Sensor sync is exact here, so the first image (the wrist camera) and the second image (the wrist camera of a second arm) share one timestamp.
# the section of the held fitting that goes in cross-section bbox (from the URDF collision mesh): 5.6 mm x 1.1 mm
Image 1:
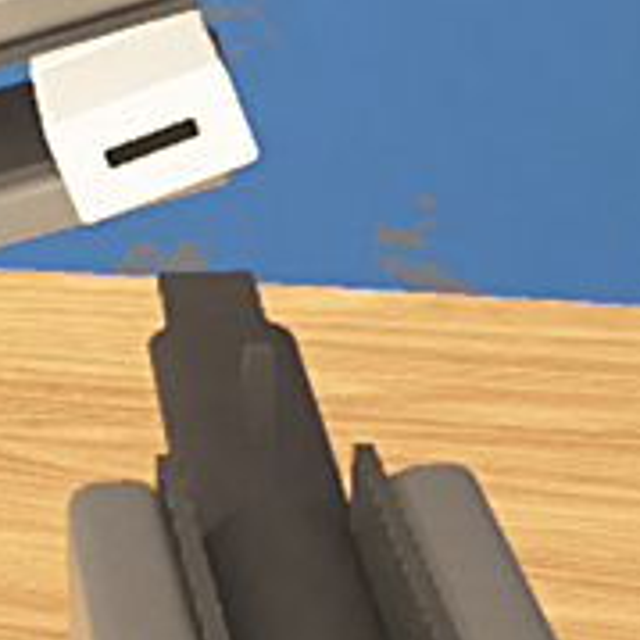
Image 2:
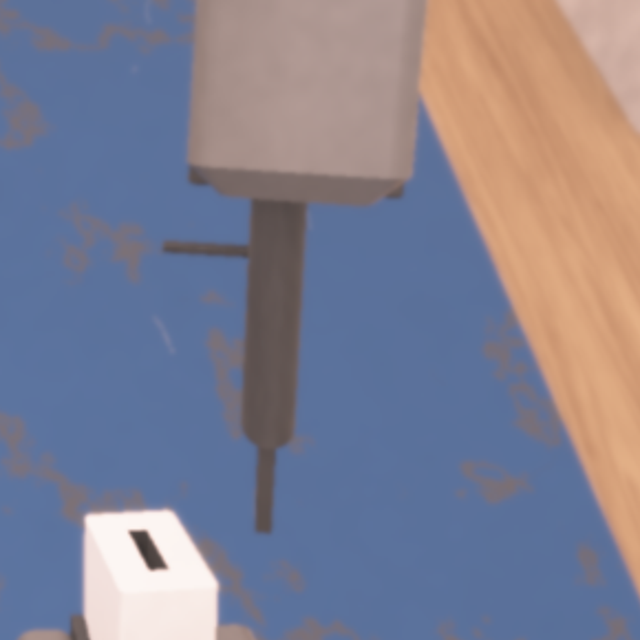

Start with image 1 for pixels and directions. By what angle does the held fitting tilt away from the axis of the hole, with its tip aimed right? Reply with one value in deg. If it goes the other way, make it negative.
+2.4

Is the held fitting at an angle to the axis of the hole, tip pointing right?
Yes

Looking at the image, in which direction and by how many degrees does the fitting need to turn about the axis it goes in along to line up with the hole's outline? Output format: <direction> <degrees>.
counterclockwise 20.0

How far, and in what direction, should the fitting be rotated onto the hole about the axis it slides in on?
20.0 degrees counterclockwise

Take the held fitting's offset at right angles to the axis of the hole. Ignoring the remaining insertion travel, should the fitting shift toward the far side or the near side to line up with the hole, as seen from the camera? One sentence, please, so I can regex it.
It should shift toward the near side.

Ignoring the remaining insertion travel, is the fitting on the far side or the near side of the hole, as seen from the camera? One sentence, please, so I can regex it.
It is on the far side.

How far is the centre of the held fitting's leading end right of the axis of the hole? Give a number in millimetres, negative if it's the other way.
+0.3

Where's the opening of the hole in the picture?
(151, 143)

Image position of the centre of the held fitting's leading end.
(204, 279)

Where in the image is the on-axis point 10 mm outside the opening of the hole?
(179, 223)

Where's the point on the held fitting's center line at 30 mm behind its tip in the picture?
(295, 624)

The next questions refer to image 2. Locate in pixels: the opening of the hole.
(147, 549)

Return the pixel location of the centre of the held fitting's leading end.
(263, 514)

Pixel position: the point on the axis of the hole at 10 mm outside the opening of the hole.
(150, 415)

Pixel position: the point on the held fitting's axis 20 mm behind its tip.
(276, 243)

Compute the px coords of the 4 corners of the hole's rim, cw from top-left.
(126, 529), (147, 528), (170, 570), (148, 571)

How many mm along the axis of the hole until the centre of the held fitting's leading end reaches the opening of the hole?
2.2 mm

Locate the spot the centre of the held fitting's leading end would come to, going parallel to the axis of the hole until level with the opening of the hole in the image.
(262, 543)

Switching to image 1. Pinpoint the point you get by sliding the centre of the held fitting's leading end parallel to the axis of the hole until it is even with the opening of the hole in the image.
(198, 260)

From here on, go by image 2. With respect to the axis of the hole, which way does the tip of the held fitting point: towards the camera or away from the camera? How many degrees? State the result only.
Away, 2.3°

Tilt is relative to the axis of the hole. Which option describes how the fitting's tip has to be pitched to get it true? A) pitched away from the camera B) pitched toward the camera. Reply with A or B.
B

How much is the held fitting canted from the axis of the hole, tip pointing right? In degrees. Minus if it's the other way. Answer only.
-0.5
